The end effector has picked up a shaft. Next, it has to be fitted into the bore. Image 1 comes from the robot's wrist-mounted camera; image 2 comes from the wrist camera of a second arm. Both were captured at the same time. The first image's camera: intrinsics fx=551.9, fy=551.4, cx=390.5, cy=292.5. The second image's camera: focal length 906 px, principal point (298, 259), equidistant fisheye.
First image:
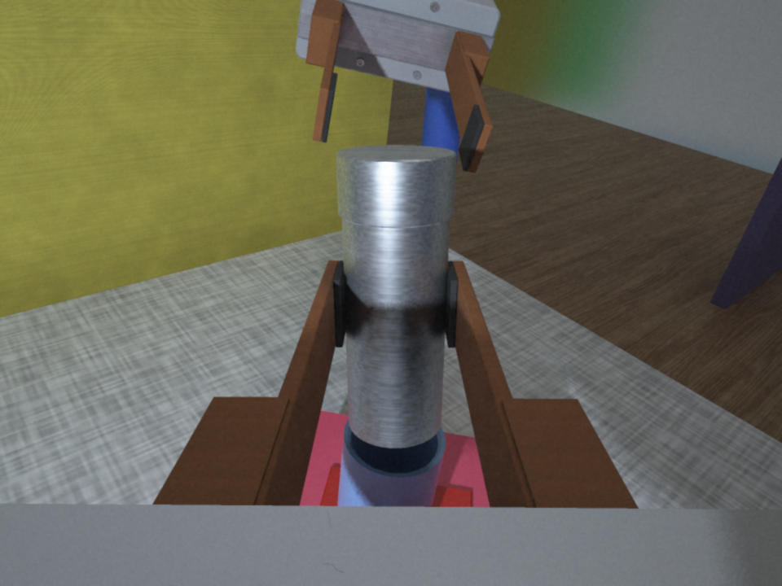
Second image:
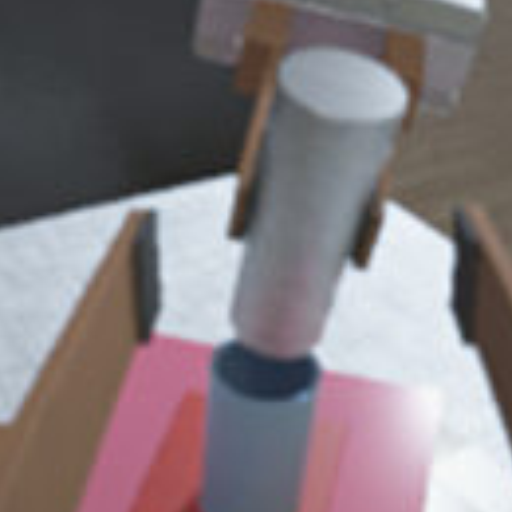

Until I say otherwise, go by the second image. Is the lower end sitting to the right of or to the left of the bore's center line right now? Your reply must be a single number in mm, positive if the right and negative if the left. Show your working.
Lower end at (277, 319), bore at (265, 366)
Gap along the axis ≈ 14.7 mm
Pushed straight in, it lands at (272, 355)
Its miss has a component of 5.4 px to the right
Scale that way ≈ 3.05 px/mm
Offset = 5.4 / 3.05 = 1.8 mm
Final answer: 1.8

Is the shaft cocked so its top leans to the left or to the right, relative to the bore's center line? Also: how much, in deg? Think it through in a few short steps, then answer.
Lower end at (277, 319)
50 mm back along its center line: (310, 200)
If it were straight, that would be at (294, 180)
The difference has a component of 17.6 px to the right
At about 3.47 px/mm, that's 17.6 / 3.47 = 5.1 mm
Its top leans asin(5.1 / 50) = 6° that way, so its lower end points to the left
Final answer: right, 6 deg

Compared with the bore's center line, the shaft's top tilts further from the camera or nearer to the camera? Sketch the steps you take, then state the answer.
If it were straight, the shaft would be seen about 55° from end-on
It's seen about 44° from end-on
Its top leans 55 - 44 = 11° nearer to the camera, so its lower end points further from the camera
Final answer: nearer

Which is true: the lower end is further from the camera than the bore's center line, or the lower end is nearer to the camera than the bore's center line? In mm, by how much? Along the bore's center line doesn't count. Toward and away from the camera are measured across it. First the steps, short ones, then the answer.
The second image: lower end at (277, 319), bore at (265, 366)
The first image: lower end at (395, 419), bore at (395, 435)
Let g be the gap along the axis, d the offset away from the second image's camera, and s the offset to the right in the second image
s ≈ 1.8 mm
In the second image it looks 15.5 mm out along the axis: 0.79 g + 0.62 d = 15.5
In the first image it looks 5.5 mm out along the axis: 0.69 g - 0.72 d - 0.1 s = 5.5
Solving: g = 14.7 mm, d = 6.2 mm
Final answer: further, 6.2 mm
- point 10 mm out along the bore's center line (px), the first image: (398, 416)
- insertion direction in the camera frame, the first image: [-0.11, 0.84, 0.53]
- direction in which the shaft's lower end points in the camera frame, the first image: [0.00, 0.93, 0.37]
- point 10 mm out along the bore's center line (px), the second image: (268, 342)
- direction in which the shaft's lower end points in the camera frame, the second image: [-0.20, 0.72, 0.66]
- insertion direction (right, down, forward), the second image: [-0.11, 0.85, 0.52]
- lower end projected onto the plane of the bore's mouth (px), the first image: (390, 448)

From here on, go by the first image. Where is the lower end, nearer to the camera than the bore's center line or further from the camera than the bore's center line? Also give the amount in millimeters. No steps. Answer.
nearer, 6.5 mm

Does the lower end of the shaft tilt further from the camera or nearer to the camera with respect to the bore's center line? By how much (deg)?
nearer, 10 deg

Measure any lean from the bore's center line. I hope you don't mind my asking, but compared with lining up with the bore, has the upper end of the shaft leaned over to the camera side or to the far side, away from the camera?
Far side
